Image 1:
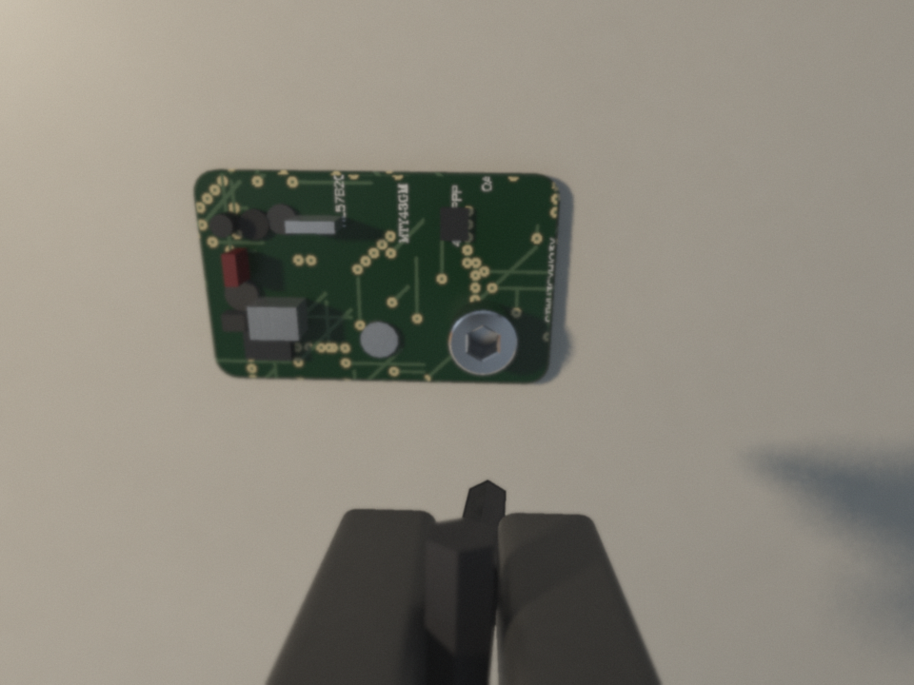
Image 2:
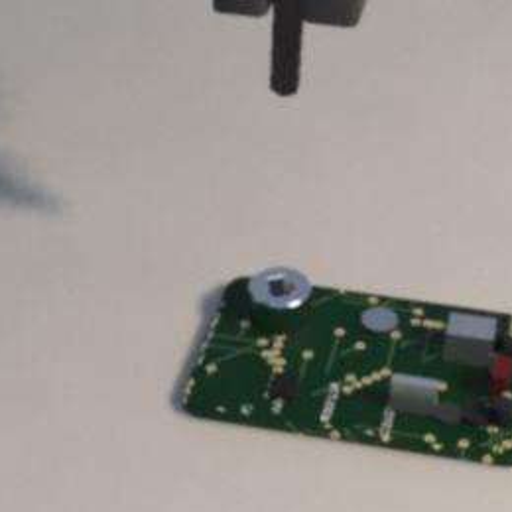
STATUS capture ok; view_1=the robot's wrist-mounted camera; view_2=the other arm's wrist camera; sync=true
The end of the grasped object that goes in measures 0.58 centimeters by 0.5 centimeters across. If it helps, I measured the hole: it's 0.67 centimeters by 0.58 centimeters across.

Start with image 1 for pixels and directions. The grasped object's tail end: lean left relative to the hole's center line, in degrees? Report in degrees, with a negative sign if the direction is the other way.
5

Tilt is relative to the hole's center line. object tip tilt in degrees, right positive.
5

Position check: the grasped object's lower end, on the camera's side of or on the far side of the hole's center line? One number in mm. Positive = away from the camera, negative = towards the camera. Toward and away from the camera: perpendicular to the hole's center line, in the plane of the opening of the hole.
7.6

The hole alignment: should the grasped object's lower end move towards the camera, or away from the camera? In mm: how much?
7.6 mm towards

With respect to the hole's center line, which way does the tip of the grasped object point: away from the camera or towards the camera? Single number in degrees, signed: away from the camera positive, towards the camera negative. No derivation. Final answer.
10

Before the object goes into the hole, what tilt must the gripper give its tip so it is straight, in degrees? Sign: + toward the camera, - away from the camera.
+10°
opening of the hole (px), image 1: [482, 343]
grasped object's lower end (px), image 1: [487, 498]
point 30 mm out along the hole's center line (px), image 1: [485, 414]
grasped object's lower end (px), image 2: [284, 87]
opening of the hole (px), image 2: [279, 285]
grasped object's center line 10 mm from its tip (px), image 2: [286, 43]
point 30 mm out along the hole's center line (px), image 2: [277, 158]
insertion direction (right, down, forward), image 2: [0.00, 0.63, 0.78]
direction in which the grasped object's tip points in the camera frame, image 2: [-0.05, 0.47, 0.88]
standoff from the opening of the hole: 40.1 mm
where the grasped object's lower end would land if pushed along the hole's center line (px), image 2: [286, 262]
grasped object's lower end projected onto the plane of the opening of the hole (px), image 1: [483, 380]
